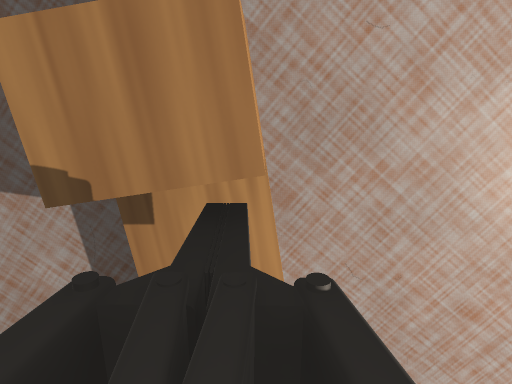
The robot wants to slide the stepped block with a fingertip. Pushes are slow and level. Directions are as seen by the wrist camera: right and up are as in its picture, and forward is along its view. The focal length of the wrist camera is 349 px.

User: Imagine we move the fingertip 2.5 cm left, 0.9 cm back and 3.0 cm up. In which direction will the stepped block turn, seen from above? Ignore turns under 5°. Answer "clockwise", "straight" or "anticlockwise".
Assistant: straight

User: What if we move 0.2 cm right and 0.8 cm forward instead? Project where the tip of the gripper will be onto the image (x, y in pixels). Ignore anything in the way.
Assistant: [234, 231]

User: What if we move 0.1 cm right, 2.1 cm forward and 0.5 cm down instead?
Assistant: [234, 239]

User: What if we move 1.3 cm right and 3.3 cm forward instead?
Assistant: [264, 224]
